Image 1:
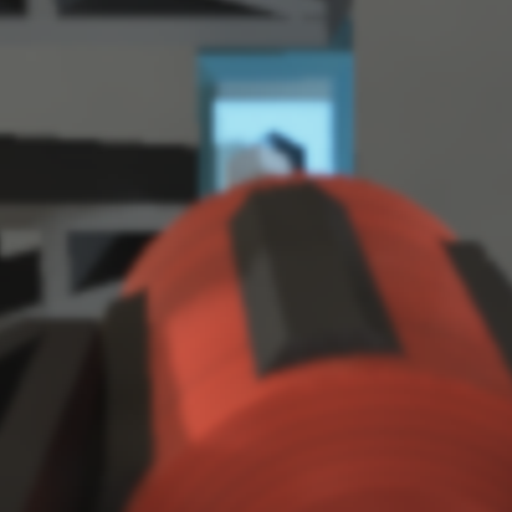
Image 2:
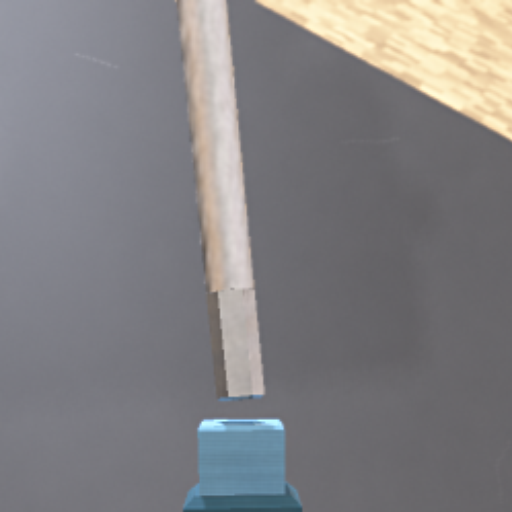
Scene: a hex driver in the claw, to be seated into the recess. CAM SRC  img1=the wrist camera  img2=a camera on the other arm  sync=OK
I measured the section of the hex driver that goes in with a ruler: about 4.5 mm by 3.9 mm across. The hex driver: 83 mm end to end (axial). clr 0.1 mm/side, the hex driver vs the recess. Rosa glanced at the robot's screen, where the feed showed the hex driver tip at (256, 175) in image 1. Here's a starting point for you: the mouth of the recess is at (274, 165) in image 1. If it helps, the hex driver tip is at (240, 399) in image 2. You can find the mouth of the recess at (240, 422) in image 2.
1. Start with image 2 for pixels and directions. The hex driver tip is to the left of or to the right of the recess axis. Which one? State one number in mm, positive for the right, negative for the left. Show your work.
Tip at (240, 399), recess at (240, 422)
Gap along the axis ≈ 2.3 mm
Pushed straight in, it lands at (241, 423)
Its miss has a component of 0.5 px to the right
Scale that way ≈ 10.49 px/mm
Offset = 0.5 / 10.49 = 0.0 mm
=> 0.0

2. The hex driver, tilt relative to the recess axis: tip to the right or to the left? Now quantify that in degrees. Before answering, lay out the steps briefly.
Tip at (240, 399)
30 mm back along its center line: (208, 70)
If it were straight, that would be at (233, 62)
The difference has a component of 26.0 px to the left
At about 11.08 px/mm, that's 26.0 / 11.08 = 2.3 mm
Its back end leans asin(2.3 / 30) = 4° that way, so its tip points to the right
=> 4° right

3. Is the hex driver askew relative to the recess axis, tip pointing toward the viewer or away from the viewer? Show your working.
If it were straight, the hex driver would be seen about 86° from end-on
It's seen about 91° from end-on
Its back end leans 91 - 86 = 5° away from the viewer, so its tip points toward the viewer
=> Toward

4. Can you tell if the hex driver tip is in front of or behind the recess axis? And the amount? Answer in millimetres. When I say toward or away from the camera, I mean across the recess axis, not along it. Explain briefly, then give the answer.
Image 2: tip at (240, 399), recess at (240, 422)
Image 1: tip at (256, 175), recess at (274, 165)
Let g be the gap along the axis, d the offset away from image 2's camera, and s the offset to the right in image 2
s ≈ 0.0 mm
In image 2 it looks 2.2 mm out along the axis: 1.0 g + 0.09 d = 2.2
In image 1 it looks -1.1 mm across the axis (right is positive): 1.0 d + 0.1 s = -1.1
Solving: g = 2.3 mm, d = -1.1 mm
=> 1.1 mm in front
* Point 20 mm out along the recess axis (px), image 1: (266, 259)
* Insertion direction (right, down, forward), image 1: [-0.06, -0.34, 0.94]
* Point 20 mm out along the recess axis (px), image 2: (236, 206)
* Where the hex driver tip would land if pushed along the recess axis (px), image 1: (257, 166)
